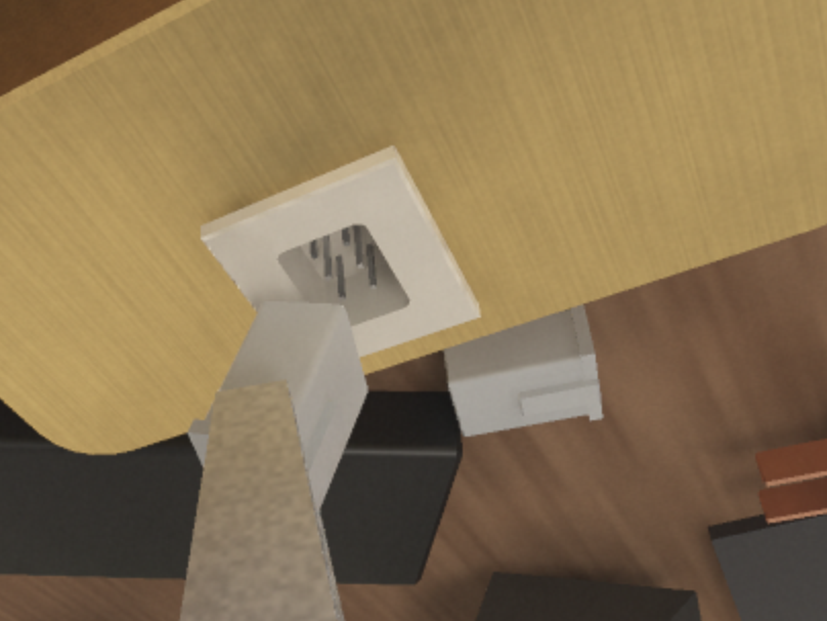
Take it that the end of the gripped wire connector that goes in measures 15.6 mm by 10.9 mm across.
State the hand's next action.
Swing the gripped wire connector's rear end 21 deg right, pivoting on its leading end. Twist it 11 deg counterclockwise, as seen from its rear end. Move the gripped wire connector 4.0 mm right and 4.1 mm towards the camera. Then slide it straight in.
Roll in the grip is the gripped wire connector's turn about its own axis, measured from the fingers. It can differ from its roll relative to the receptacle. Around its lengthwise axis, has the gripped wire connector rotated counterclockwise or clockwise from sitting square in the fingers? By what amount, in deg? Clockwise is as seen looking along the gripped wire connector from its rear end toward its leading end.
5 deg counterclockwise
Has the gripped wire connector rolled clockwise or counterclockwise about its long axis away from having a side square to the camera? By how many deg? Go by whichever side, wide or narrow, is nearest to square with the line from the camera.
29 deg counterclockwise
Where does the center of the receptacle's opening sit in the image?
(344, 280)
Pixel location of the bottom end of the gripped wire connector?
(316, 346)
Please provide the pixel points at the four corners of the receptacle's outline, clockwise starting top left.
(273, 255), (362, 220), (413, 305), (328, 334)
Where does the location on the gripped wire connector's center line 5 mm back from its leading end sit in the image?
(303, 376)
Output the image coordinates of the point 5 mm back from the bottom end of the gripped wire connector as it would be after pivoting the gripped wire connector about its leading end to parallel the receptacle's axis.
(317, 378)
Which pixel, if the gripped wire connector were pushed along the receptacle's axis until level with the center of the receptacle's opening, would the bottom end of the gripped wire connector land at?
(314, 306)
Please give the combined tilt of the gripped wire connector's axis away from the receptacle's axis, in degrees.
21
